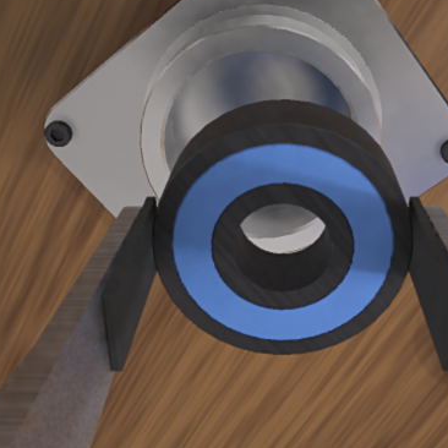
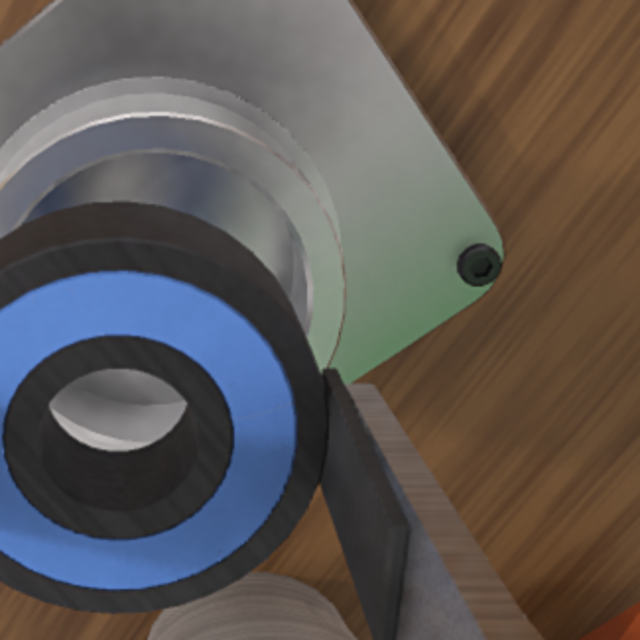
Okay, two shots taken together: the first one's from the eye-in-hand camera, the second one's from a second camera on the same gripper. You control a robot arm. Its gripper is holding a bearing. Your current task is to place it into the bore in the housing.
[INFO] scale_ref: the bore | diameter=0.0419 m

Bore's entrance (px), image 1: (260, 148)
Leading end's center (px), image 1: (282, 214)
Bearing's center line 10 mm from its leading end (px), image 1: (282, 239)
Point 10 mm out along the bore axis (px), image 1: (259, 165)
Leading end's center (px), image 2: (117, 387)
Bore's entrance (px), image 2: (153, 308)
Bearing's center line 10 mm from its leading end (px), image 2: (118, 427)
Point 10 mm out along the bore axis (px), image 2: (155, 335)
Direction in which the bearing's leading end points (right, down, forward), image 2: [0.00, -0.42, 0.91]
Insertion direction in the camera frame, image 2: [0.00, -0.42, 0.91]
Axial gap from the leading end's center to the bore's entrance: 30 mm
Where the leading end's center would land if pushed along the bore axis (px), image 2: (117, 294)
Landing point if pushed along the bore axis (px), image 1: (282, 157)
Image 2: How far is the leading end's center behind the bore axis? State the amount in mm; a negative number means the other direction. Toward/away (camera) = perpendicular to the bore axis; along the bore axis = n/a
-2
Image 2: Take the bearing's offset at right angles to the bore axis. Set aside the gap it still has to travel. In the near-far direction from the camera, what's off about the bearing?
It's too near the camera.
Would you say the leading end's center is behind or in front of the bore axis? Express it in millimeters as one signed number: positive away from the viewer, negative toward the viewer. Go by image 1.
2
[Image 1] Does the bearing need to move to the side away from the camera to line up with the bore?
No
